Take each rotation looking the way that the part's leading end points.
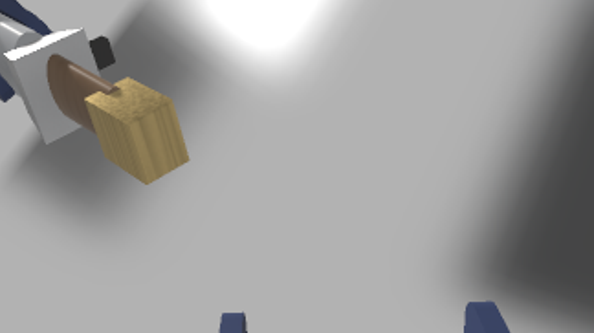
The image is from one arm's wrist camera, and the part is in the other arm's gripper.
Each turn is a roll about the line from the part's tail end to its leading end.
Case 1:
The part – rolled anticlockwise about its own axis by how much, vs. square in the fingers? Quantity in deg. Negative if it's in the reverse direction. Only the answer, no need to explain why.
18
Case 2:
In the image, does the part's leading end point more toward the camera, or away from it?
toward
